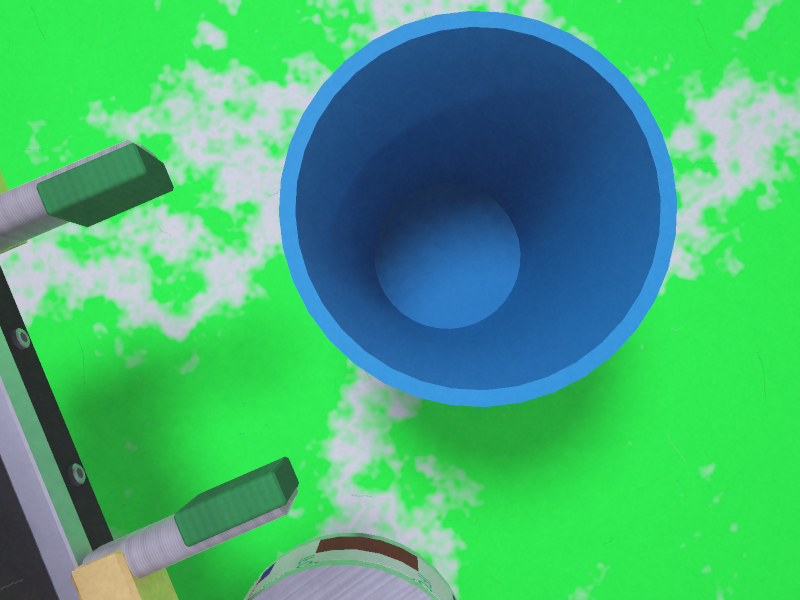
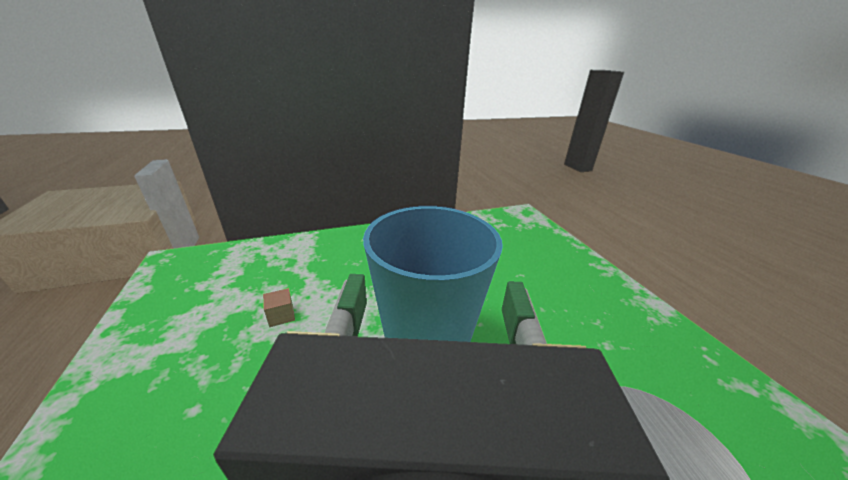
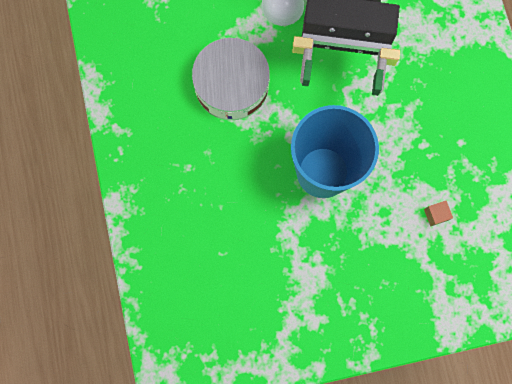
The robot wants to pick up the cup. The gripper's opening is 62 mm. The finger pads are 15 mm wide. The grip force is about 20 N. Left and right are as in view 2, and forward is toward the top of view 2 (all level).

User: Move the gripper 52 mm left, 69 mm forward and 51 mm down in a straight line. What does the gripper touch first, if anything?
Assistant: The cup
